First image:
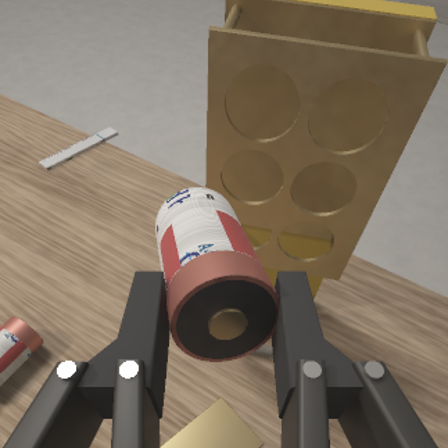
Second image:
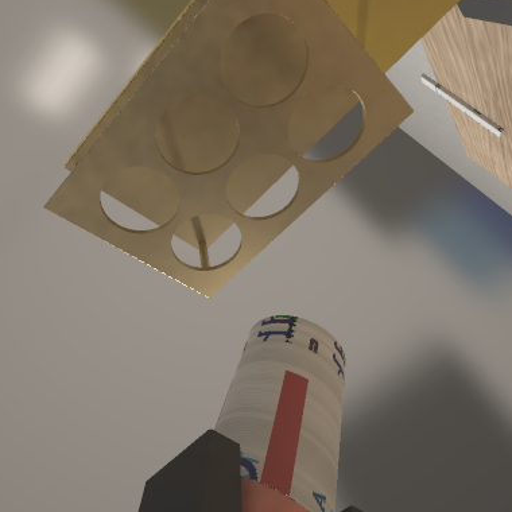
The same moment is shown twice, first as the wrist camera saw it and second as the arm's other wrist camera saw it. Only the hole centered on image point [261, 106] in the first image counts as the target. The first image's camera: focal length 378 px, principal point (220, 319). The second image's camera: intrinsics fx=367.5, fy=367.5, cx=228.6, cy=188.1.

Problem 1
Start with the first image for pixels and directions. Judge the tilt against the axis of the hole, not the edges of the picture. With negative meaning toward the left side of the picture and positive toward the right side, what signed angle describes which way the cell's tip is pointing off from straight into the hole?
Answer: -18°
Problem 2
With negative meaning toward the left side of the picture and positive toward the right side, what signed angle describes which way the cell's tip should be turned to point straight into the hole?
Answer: +18°
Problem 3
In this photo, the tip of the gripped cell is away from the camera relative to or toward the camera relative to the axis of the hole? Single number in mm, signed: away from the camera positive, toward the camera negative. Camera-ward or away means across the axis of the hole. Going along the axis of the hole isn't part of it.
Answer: 20.3
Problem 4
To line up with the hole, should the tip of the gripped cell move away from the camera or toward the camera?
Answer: toward
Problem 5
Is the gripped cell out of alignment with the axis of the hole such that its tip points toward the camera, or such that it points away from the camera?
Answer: away
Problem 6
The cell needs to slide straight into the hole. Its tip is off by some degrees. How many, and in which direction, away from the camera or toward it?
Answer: 22 degrees, away from the camera.
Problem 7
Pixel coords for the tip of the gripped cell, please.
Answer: (195, 226)
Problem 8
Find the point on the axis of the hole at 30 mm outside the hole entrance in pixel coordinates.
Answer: (252, 143)
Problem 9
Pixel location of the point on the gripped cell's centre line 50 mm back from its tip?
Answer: (220, 300)
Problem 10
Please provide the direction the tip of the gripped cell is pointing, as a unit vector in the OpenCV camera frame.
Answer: [-0.20, -0.64, 0.74]
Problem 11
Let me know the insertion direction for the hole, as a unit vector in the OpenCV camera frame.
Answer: [0.19, -0.82, 0.54]
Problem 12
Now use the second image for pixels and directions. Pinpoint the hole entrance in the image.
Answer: (207, 243)
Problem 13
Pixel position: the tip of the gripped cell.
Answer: (295, 351)
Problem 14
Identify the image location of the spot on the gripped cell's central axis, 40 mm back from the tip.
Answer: (266, 481)
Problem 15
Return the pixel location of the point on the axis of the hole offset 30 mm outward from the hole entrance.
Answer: (214, 288)
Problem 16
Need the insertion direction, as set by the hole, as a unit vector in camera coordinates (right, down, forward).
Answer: [-0.15, -0.49, 0.86]
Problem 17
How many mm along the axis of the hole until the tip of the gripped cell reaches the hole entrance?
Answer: 65.1 mm
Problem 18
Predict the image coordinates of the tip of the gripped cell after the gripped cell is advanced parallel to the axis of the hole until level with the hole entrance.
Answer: (255, 236)
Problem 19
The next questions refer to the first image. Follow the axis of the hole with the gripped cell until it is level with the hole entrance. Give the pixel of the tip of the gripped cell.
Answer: (225, 137)
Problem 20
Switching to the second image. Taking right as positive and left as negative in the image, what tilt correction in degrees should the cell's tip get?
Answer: -26°
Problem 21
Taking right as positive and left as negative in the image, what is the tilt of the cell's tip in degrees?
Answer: 26°
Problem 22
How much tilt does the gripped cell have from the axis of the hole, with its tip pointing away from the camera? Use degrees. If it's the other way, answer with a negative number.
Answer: 8
